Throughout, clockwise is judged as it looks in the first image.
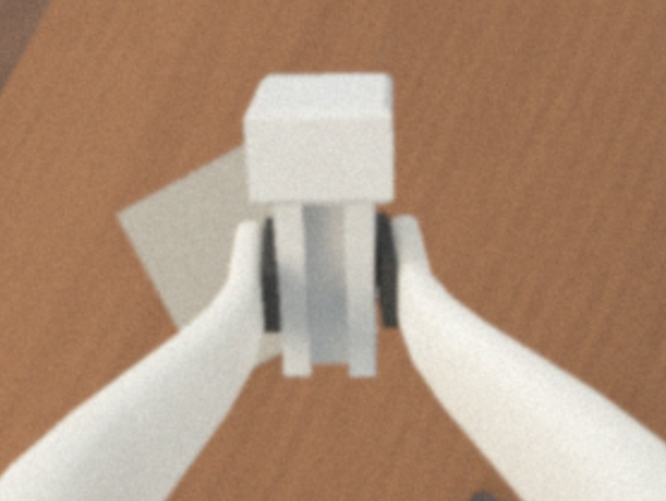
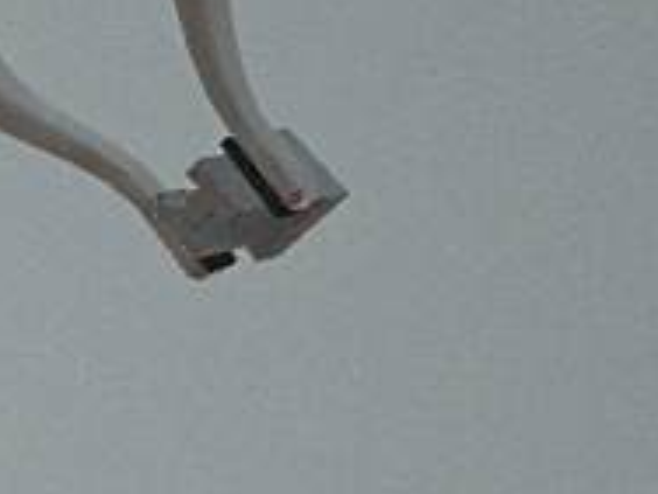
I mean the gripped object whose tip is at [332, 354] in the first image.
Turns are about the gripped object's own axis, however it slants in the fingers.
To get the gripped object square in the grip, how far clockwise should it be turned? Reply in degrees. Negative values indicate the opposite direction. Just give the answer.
-4
